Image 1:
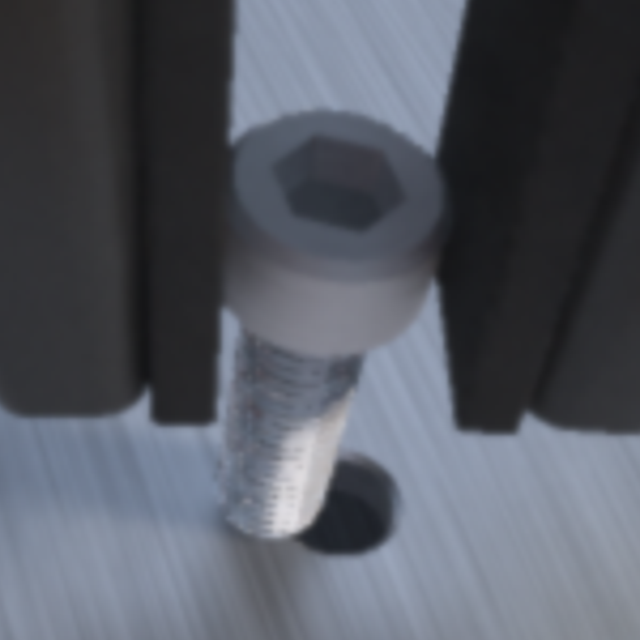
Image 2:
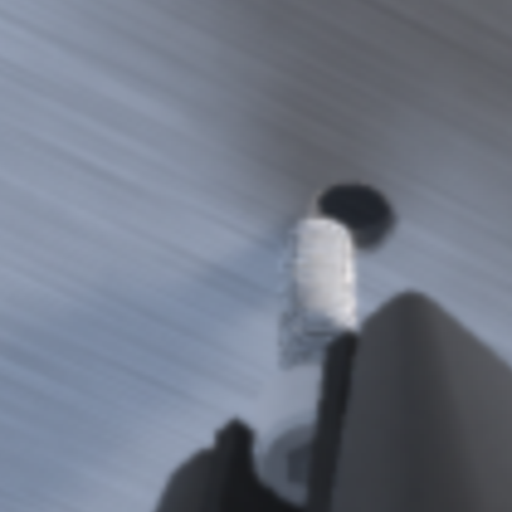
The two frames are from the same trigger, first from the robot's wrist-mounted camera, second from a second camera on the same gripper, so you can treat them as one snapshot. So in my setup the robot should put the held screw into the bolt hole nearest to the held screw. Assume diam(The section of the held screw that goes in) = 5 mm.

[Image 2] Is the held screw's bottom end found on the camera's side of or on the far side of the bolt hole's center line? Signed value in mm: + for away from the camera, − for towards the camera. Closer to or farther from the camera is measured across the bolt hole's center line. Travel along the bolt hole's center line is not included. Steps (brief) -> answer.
Image 2: tip at [317, 247], bolt hole at [351, 219]
Image 1: tip at [268, 491], bolt hole at [336, 501]
Let g be the gap along the axis, d the offset away from image 2's camera, and s the offset to the right in image 2
s ≈ -2.1 mm
In image 2 it looks 2.2 mm out along the axis: 0.55 g + 0.84 d + 0.01 s = 2.2
In image 1 it looks -0.1 mm out along the axis: 0.56 g - 0.62 d - 0.55 s = -0.1
Solving: g = 0.4 mm, d = 2.4 mm
Answer: 2.4
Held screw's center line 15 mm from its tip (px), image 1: [312, 298]
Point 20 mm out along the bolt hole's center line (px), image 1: [393, 189]
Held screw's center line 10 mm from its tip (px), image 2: [318, 339]
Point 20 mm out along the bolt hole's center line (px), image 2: [327, 409]
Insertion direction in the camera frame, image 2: [-0.06, -0.60, 0.80]
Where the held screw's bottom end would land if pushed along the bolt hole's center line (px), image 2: [317, 243]
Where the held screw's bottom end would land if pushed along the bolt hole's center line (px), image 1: [267, 496]
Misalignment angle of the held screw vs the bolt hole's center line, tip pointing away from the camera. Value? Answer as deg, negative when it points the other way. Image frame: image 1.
5
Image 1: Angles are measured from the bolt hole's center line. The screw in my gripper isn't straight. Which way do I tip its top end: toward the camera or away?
Away from the camera.
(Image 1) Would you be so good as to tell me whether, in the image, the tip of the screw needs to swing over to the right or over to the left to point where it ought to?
It needs to swing 3° over to the right.
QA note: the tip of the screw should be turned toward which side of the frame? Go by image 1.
Right
